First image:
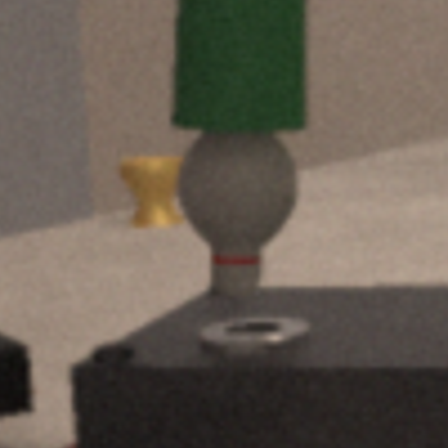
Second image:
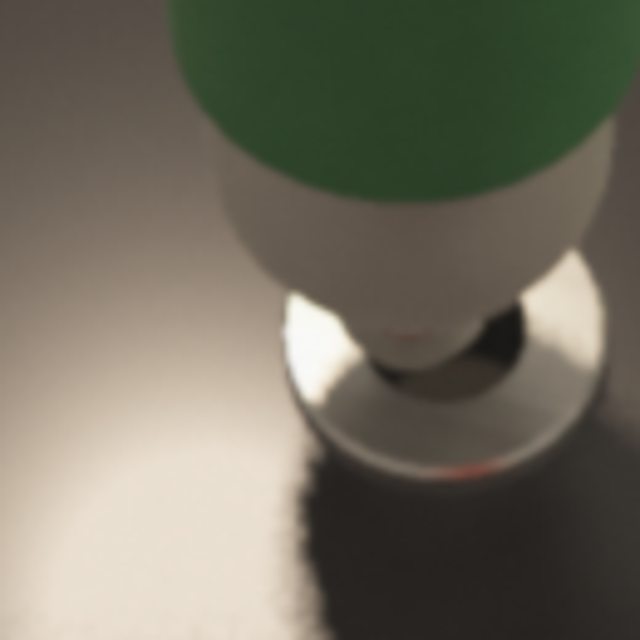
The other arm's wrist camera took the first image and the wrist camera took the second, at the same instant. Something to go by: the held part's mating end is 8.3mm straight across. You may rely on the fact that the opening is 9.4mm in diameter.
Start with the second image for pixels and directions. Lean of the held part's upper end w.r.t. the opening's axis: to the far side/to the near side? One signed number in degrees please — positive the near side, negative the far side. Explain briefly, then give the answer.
If it were straight, the held part would be seen about 27° from end-on
It's seen about 32° from end-on
Its upper end leans 32 - 27 = 5° to the far side, so its tip points to the near side
=> -5

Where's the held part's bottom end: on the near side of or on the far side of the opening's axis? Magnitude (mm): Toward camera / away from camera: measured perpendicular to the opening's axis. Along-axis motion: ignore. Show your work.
The second image: tip at (409, 320), opening at (443, 326)
The first image: tip at (235, 292), opening at (253, 328)
Let g be the gap along the axis, d the offset away from the second image's camera, and s the offset to the right in the second image
s ≈ -1.9 mm
In the second image it looks 0.3 mm out along the axis: 0.45 g + 0.89 d + 0.01 s = 0.3
In the first image it looks 6.1 mm out along the axis: 0.98 g - 0.19 s = 6.1
Solving: g = 5.9 mm, d = -2.6 mm
=> 2.6 mm to the near side
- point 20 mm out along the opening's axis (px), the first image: (245, 205)
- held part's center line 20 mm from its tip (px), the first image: (237, 169)
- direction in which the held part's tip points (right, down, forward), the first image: [-0.02, 0.99, 0.10]
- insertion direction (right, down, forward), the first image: [0.07, 0.99, 0.08]
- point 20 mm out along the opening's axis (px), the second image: (438, 142)
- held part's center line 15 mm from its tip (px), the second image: (408, 157)
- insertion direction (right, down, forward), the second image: [0.02, 0.38, 0.93]
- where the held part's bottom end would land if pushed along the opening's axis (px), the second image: (411, 368)
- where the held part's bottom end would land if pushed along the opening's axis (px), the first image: (237, 327)

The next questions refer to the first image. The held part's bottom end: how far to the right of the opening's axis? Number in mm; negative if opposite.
-2.5

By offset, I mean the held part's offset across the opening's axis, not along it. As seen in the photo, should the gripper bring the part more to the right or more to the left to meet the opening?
It should bring it more to the right.
